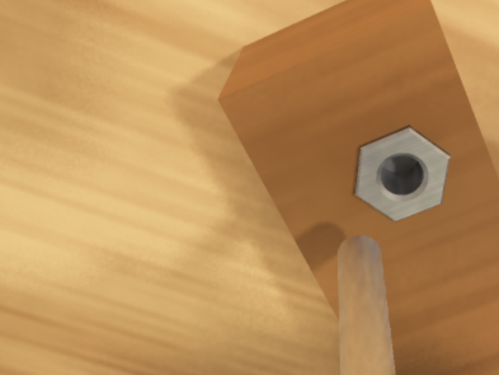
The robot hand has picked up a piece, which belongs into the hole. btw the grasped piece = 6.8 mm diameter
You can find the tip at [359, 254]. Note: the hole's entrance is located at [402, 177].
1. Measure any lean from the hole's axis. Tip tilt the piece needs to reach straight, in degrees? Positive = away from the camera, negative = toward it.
+2.0°

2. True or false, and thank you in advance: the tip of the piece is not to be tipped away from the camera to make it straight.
False

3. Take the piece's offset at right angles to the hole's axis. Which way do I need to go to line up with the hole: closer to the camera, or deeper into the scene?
Closer to the camera.

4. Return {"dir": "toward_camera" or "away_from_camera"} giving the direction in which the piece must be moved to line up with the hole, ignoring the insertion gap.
{"dir": "toward_camera"}

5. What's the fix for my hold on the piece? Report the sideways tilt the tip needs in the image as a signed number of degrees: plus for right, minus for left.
1.5°

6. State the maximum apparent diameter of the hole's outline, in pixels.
43

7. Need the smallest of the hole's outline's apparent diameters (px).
40

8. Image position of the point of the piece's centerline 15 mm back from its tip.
[363, 309]

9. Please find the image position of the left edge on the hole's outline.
[380, 179]

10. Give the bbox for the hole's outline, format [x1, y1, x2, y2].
[380, 157, 424, 197]

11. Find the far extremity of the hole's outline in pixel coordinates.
[403, 197]

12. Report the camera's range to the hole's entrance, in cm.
12.6 cm

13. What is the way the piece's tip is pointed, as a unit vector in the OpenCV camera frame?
[-0.05, -0.51, 0.86]

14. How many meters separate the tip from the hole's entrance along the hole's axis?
0.0104 m

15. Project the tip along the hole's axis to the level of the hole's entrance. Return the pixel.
[358, 223]
